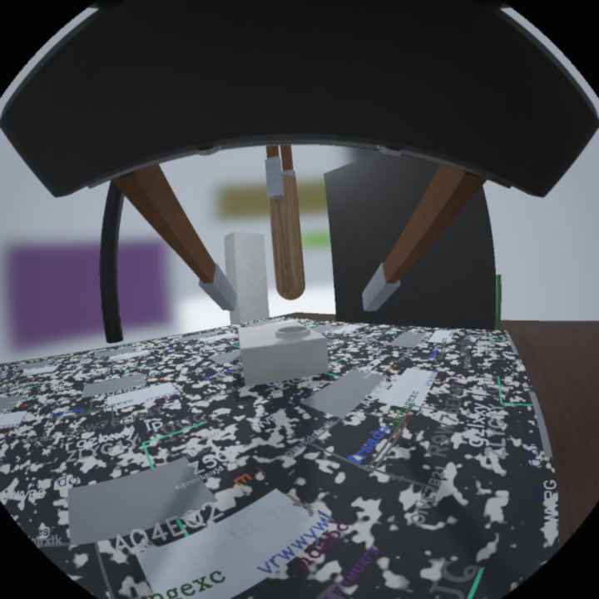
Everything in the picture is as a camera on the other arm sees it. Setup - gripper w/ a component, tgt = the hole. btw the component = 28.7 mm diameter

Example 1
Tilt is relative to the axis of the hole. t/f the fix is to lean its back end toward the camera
false

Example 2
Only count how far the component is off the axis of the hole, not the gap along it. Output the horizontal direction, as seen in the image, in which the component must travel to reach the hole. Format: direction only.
left

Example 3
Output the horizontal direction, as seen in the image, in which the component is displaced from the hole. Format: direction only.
right

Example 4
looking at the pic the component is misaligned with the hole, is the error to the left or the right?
to the right
